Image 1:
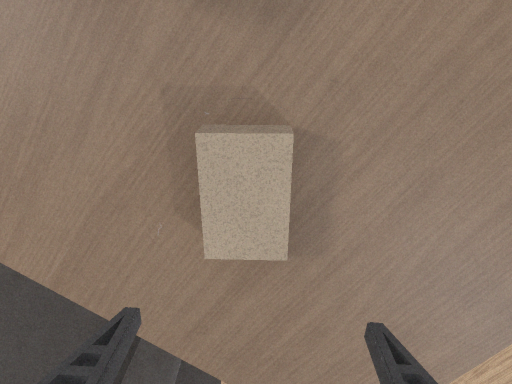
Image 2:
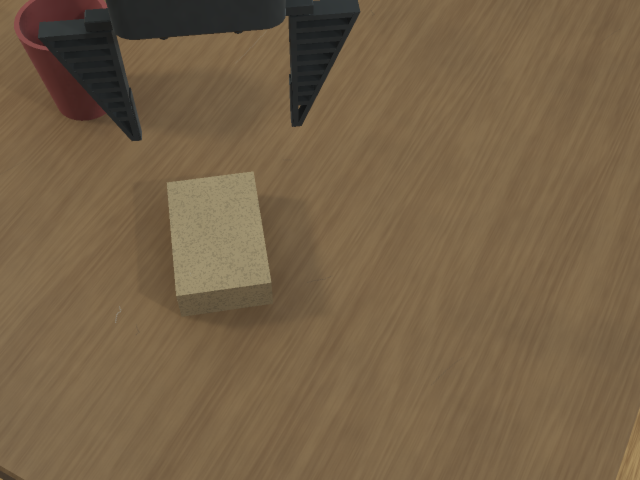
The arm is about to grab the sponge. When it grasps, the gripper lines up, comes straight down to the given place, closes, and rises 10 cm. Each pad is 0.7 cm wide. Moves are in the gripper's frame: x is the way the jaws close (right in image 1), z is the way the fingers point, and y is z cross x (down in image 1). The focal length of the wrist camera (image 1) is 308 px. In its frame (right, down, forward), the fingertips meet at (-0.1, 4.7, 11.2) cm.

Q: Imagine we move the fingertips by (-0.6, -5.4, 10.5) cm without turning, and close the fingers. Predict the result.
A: The fingers miss it, and close on air.
